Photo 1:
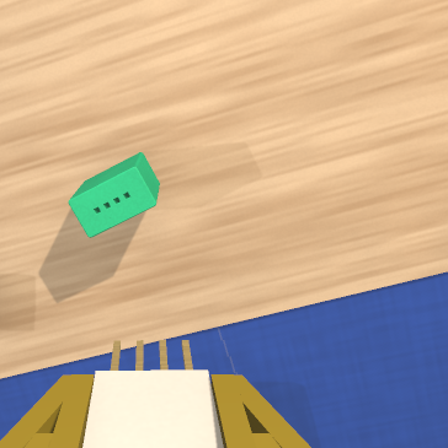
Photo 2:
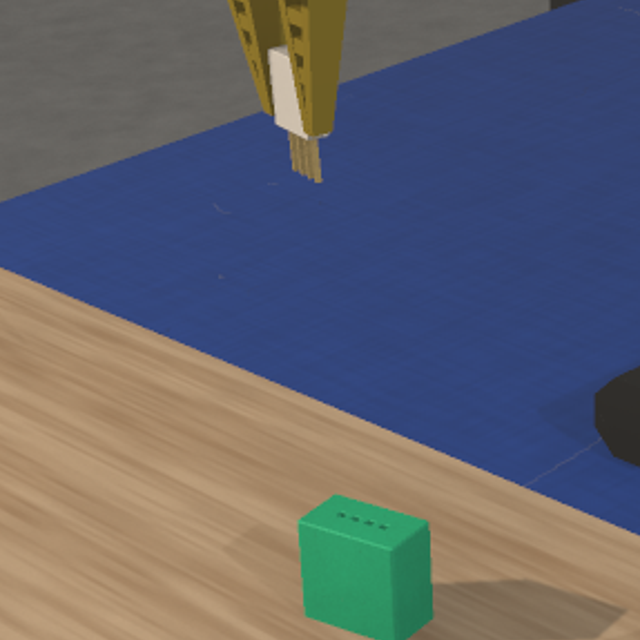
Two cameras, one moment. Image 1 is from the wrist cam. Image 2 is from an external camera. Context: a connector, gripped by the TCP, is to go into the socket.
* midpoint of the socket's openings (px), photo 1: (111, 203)
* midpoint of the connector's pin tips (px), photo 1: (151, 343)
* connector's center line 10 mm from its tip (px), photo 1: (151, 388)
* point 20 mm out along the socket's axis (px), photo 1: (100, 226)
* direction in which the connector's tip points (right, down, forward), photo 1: [-0.01, -0.19, 0.98]
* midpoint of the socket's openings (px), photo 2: (363, 520)
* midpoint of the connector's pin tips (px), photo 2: (307, 176)
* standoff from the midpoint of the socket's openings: 69.6 mm
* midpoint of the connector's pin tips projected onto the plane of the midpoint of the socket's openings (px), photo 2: (328, 488)
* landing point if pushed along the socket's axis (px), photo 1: (165, 204)
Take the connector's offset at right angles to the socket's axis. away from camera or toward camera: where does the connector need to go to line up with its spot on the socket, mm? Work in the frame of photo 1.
away from camera, 4.7 mm
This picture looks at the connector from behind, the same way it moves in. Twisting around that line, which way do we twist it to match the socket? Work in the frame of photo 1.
Counterclockwise.
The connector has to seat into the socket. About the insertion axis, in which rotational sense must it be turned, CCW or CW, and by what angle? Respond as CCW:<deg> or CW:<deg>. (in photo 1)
CCW:28
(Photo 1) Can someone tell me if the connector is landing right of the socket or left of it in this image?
It's landing right of it.
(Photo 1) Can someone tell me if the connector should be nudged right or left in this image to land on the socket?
It should be nudged left.
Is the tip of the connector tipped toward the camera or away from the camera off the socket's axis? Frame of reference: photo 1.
away
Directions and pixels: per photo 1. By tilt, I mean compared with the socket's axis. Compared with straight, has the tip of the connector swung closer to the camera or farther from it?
farther
